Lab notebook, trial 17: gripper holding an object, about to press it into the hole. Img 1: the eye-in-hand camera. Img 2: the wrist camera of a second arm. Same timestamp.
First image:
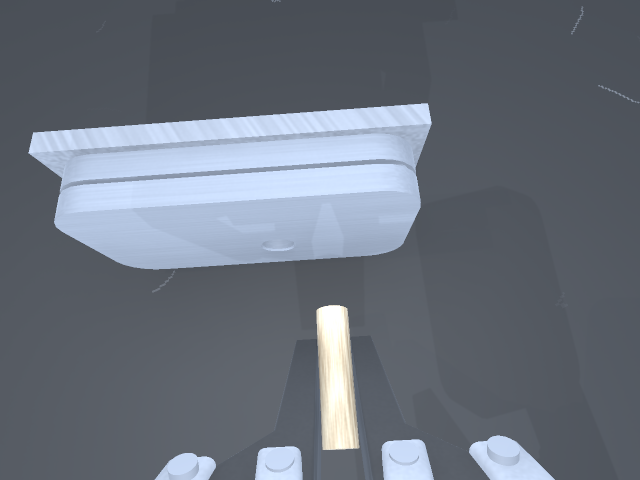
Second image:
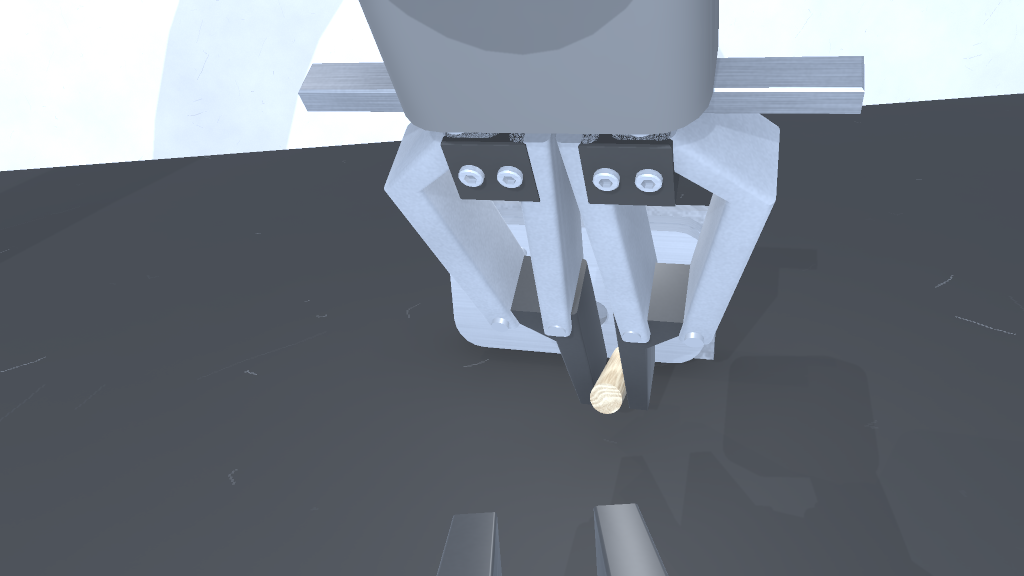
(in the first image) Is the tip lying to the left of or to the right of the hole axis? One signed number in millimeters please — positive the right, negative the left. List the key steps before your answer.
Tip at (331, 310), hole at (278, 245)
Gap along the axis ≈ 19.2 mm
Pushed straight in, it lands at (327, 247)
Its miss has a component of 49.1 px to the right
Scale that way ≈ 3.34 px/mm
Offset = 49.1 / 3.34 = 14.7 mm
=> +14.7
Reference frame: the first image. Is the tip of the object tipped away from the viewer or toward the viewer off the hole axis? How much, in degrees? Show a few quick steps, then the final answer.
If it were straight, the object would be seen about 80° from end-on
It's seen about 71° from end-on
Its rear end leans 80 - 71 = 9° toward the viewer, so its tip points away from the viewer
=> 9 degrees away
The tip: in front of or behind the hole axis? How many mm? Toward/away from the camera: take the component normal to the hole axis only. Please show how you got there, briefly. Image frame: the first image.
The first image: tip at (331, 310), hole at (278, 245)
The second image: tip at (626, 358), hole at (593, 314)
Let g be the gap along the axis, d the offset away from the first image's camera, and s the offset to the right in the first image
s ≈ 14.7 mm
In the first image it looks 19.2 mm out along the axis: 0.94 g + 0.33 d - 0.02 s = 19.2
In the second image it looks 8.1 mm out along the axis: 0.47 g + 0.83 d - 0.3 s = 8.1
Solving: g = 19.3 mm, d = 4.2 mm
=> 4.2 mm behind
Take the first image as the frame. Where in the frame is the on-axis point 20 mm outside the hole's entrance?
(279, 313)
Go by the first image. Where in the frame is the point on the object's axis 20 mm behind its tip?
(336, 383)
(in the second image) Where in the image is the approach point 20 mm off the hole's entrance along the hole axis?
(581, 341)
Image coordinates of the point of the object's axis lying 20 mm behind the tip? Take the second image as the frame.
(615, 379)
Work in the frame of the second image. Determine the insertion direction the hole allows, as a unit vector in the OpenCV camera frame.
[0.28, -0.40, 0.87]
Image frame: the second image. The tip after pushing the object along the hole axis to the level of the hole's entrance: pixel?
(635, 331)
